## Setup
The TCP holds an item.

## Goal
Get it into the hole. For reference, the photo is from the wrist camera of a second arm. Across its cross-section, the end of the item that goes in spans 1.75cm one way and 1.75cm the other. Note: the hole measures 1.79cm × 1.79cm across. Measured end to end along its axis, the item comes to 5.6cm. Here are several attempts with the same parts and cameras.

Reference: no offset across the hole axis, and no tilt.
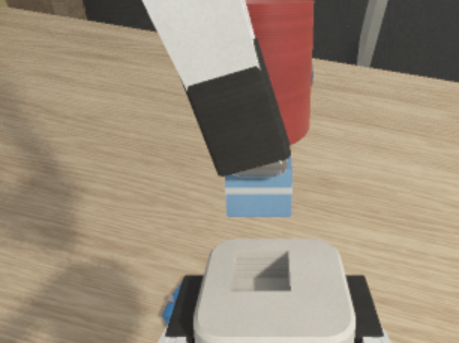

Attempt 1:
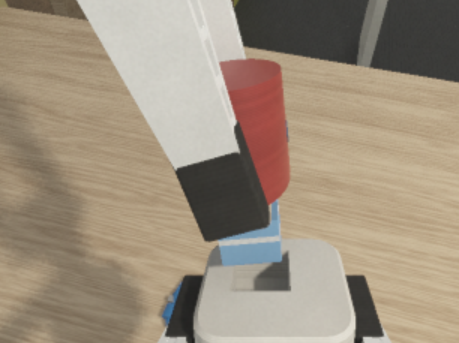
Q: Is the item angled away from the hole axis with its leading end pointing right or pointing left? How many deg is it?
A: 5° right
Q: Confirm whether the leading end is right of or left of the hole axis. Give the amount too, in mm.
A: 2.2 mm left
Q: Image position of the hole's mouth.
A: (261, 269)
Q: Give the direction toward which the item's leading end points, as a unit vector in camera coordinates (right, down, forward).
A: [0.09, 0.95, 0.31]

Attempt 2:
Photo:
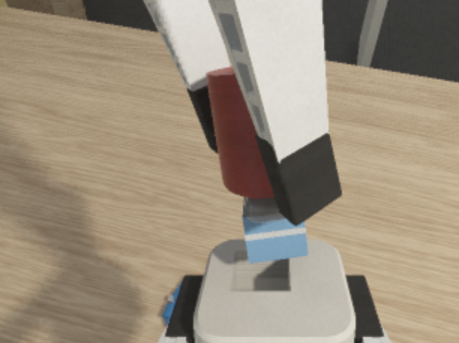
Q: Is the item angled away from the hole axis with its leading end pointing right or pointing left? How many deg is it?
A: 7° right
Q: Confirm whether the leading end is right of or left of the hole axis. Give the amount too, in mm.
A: 5.1 mm right
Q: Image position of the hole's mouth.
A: (261, 269)
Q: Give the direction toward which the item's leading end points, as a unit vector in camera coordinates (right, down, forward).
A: [0.12, 0.98, 0.19]

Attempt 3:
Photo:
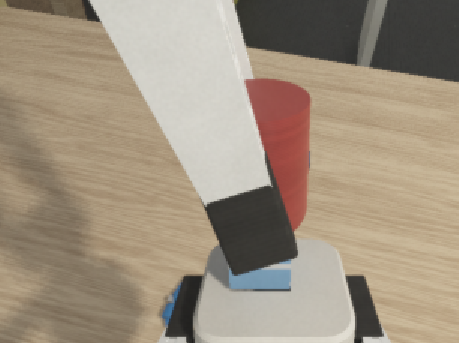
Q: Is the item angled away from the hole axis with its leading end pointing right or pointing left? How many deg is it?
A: 0°
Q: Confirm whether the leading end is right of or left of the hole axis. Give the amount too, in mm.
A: 0.0 mm
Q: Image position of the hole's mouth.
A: (261, 269)
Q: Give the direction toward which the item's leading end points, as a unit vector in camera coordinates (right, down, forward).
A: [0.00, 0.95, 0.32]

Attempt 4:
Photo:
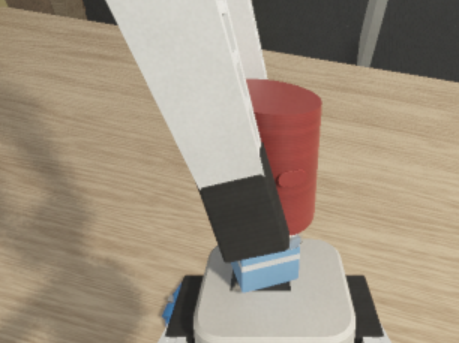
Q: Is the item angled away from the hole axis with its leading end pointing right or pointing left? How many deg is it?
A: 2° left
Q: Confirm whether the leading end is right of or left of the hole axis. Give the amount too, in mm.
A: 0.0 mm
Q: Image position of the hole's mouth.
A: (261, 269)
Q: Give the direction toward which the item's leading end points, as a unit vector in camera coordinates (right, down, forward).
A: [-0.03, 0.96, 0.28]
